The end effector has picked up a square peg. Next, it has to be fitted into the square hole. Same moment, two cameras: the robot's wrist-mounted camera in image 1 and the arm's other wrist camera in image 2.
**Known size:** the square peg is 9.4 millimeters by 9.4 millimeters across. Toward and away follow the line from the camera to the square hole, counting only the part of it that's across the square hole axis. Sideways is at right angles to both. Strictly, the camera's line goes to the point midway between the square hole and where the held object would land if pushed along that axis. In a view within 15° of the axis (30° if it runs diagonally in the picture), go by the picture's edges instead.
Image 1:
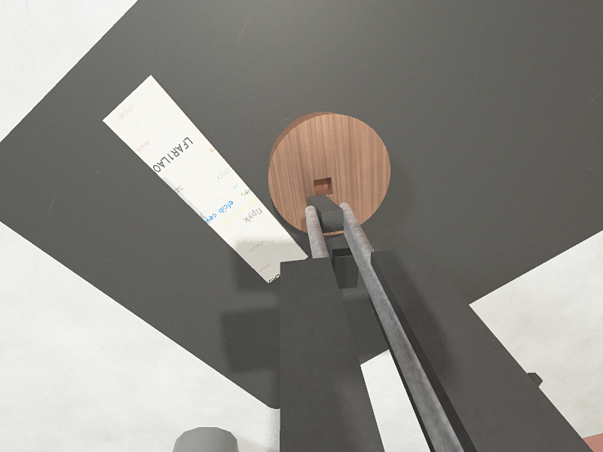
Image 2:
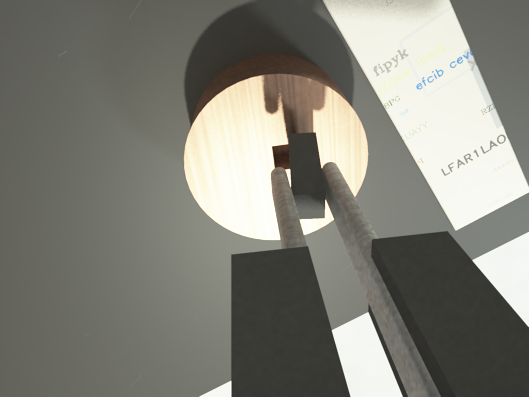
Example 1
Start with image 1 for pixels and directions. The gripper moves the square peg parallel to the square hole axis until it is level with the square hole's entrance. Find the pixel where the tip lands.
(314, 200)

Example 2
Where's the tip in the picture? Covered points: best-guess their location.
(316, 203)

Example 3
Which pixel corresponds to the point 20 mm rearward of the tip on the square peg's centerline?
(325, 213)

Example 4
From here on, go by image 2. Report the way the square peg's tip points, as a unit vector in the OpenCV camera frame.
[0.02, -0.62, 0.78]

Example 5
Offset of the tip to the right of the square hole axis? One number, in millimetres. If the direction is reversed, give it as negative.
6.3

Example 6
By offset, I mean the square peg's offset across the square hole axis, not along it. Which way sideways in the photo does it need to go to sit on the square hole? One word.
left

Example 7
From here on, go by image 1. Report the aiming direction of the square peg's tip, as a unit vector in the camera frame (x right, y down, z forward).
[-0.16, -0.31, 0.94]

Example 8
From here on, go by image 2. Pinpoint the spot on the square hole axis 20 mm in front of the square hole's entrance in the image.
(292, 183)

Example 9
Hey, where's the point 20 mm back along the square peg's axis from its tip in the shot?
(305, 178)

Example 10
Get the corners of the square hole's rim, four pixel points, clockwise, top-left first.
(272, 146), (299, 142), (301, 167), (275, 170)

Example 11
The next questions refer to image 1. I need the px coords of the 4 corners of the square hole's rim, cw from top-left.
(313, 180), (331, 177), (332, 194), (315, 197)

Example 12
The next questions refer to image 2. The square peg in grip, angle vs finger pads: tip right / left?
right

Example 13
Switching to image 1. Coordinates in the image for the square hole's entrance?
(323, 187)

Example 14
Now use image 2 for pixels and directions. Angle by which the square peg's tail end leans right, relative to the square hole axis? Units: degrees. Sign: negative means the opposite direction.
-5

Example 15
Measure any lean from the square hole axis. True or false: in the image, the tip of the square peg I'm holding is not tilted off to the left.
True

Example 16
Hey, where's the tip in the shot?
(302, 144)

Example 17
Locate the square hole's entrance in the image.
(287, 157)

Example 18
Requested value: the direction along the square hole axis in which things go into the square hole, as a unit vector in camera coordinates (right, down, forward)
[-0.04, -0.52, 0.85]

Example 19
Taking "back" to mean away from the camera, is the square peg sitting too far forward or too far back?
too far forward

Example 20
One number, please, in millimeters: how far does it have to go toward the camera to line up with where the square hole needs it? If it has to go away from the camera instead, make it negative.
-5.9 mm

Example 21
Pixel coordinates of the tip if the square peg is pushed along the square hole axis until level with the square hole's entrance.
(300, 138)

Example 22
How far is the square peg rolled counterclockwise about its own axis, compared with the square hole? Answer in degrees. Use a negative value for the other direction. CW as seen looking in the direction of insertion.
-3

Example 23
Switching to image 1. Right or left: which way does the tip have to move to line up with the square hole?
right

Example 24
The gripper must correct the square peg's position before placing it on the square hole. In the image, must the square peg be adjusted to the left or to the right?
To the right

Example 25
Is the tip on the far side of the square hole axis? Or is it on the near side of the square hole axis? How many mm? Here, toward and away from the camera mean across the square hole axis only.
far side, 4.6 mm

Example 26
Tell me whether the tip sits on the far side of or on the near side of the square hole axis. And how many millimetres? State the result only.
far side, 4.6 mm
